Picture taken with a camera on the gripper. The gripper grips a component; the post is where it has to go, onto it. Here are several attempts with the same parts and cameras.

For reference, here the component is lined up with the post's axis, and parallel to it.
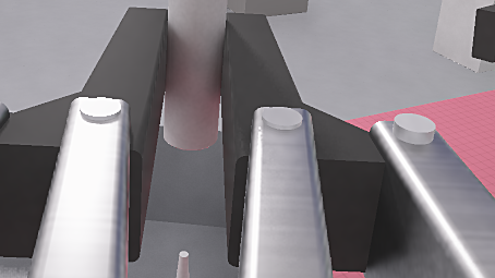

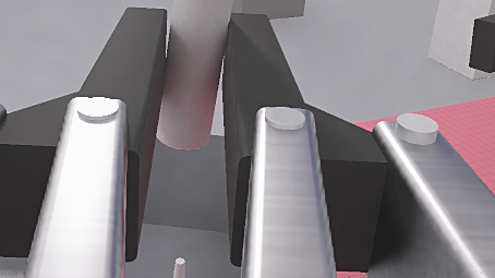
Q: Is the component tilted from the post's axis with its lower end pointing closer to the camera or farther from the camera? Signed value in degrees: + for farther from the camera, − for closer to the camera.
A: -1

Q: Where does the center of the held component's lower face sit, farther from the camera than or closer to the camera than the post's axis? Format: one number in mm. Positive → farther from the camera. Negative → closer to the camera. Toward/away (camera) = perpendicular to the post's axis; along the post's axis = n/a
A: +0.1

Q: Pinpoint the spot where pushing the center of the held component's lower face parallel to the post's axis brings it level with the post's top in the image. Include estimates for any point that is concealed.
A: (173,260)

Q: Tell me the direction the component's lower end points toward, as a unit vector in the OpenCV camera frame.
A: [-0.15, 0.93, 0.33]

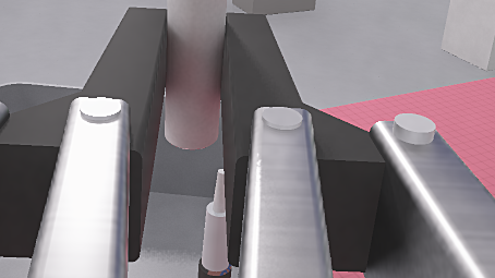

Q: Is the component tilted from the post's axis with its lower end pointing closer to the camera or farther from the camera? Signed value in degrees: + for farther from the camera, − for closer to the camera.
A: +4

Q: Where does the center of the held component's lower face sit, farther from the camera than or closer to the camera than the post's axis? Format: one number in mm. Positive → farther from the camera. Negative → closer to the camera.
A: -6.4

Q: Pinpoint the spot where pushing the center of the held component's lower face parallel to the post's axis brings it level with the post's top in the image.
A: (188,186)

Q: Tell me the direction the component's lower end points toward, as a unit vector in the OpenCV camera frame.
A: [-0.05, 0.91, 0.42]

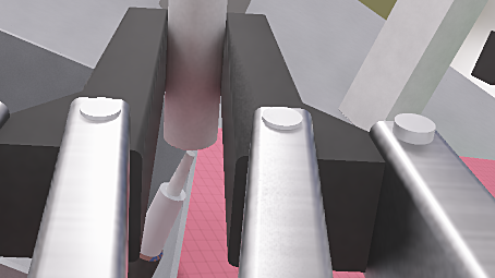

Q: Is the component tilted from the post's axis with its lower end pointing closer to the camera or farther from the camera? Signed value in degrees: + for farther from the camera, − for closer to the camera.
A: +5

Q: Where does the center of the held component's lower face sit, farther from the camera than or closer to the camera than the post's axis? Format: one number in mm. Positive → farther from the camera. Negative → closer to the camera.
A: -1.1

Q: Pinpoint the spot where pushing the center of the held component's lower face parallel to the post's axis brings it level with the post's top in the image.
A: (183,152)

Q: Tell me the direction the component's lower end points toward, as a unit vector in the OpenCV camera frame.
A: [-0.06, 0.93, 0.35]

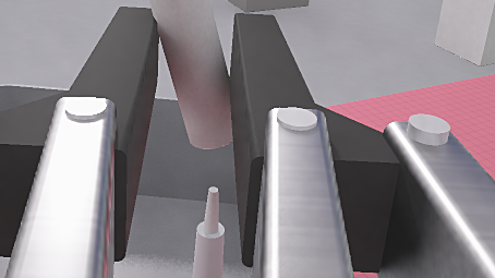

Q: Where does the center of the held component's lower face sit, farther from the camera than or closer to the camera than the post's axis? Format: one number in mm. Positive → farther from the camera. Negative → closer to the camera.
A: +1.3

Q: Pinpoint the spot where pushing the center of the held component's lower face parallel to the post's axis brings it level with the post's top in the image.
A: (212,185)

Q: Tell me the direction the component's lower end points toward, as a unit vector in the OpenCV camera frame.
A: [0.23, 0.91, 0.34]

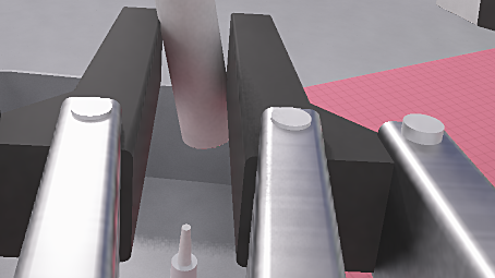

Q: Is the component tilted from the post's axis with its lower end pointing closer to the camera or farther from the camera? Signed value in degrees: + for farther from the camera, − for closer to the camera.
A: +1

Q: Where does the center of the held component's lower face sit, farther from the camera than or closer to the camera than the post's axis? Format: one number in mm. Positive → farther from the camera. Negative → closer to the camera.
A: +0.2

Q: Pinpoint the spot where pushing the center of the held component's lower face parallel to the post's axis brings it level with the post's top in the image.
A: (202,227)

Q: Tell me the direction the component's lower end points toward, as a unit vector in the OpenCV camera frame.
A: [0.14, 0.89, 0.42]

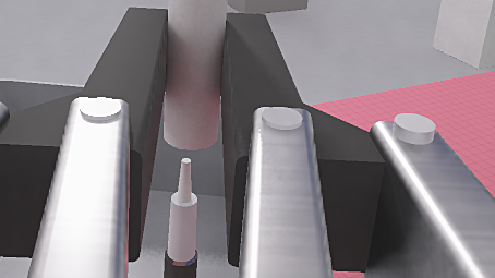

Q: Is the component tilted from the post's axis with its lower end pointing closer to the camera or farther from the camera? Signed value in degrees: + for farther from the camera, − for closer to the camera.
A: 0

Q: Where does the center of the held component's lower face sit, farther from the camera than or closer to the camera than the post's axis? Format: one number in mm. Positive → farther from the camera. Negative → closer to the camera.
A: -7.7

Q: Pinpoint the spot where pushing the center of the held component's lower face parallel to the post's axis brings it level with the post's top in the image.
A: (187,181)

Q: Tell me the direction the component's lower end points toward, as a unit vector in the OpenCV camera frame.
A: [-0.06, 0.93, 0.35]

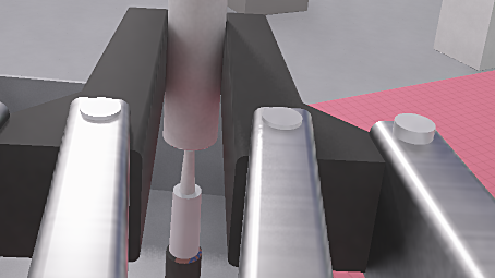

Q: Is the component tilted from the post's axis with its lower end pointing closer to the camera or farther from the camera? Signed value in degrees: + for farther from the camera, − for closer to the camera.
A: 0

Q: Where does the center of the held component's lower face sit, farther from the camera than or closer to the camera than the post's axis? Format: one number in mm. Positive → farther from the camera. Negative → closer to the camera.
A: -0.1

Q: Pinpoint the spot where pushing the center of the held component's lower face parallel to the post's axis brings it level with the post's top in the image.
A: (189,148)

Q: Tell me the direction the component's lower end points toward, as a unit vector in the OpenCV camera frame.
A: [-0.06, 0.94, 0.34]
